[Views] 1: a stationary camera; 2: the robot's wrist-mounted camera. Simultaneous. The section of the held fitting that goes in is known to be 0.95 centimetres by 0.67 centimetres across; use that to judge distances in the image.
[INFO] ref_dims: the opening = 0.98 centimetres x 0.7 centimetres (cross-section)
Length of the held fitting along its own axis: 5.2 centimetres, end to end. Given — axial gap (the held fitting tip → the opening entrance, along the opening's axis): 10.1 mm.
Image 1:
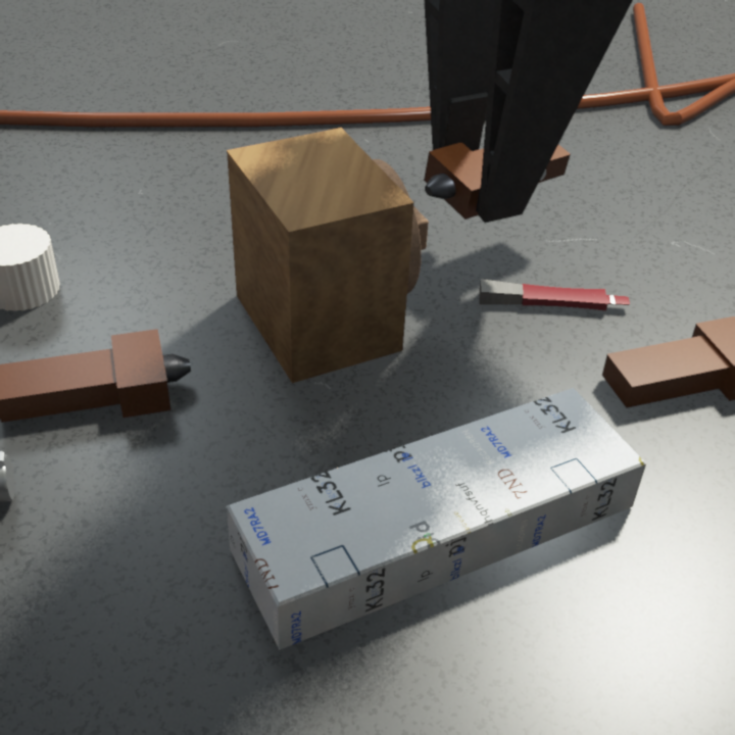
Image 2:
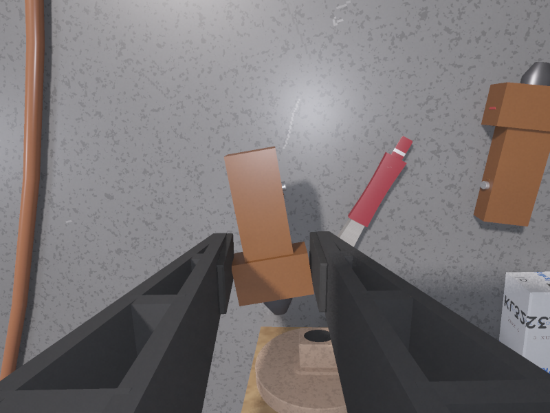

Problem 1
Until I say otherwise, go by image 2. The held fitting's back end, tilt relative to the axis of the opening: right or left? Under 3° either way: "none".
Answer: Left
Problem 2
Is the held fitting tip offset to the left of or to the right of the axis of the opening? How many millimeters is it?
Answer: 12.2 mm left
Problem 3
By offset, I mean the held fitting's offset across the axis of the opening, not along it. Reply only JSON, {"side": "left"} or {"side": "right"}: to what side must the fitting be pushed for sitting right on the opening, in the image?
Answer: {"side": "right"}
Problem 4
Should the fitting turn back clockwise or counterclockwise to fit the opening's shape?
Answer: clockwise
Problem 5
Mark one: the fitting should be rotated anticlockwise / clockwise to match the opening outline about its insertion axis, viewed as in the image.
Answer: clockwise
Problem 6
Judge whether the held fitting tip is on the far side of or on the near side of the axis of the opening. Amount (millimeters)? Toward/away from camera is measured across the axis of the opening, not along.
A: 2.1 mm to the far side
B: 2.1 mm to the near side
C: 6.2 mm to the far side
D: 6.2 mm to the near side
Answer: B
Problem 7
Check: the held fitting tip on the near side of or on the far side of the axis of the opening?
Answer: Near side
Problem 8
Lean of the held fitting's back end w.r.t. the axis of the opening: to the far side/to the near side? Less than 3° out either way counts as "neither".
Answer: neither
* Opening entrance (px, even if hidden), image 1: (417, 224)
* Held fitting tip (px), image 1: (428, 191)
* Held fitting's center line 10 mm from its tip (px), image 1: (453, 183)
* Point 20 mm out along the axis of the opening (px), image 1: (474, 210)
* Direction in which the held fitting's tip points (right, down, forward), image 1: [-0.84, 0.32, -0.44]
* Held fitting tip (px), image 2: (280, 312)
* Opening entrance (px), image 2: (318, 335)
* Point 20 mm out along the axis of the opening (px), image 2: (317, 280)
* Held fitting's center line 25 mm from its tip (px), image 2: (266, 239)
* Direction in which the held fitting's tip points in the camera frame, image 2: [0.17, 0.96, 0.22]
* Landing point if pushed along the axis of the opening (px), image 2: (281, 340)
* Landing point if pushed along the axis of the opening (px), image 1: (399, 197)
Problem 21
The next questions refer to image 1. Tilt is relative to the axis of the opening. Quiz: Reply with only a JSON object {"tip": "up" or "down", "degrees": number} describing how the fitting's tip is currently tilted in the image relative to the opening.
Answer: {"tip": "down", "degrees": 3}
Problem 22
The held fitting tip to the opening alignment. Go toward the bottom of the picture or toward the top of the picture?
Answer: Down
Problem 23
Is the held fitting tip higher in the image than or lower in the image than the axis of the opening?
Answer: Higher
